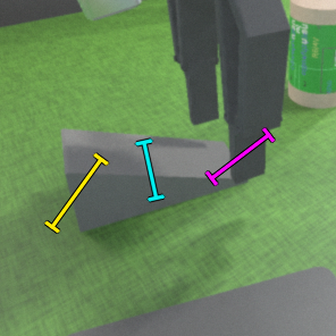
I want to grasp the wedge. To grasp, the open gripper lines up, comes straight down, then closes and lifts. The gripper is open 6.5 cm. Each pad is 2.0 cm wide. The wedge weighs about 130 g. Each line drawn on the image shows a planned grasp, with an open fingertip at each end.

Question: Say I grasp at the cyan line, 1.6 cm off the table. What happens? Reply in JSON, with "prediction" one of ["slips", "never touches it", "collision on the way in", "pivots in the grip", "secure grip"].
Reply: {"prediction": "secure grip"}
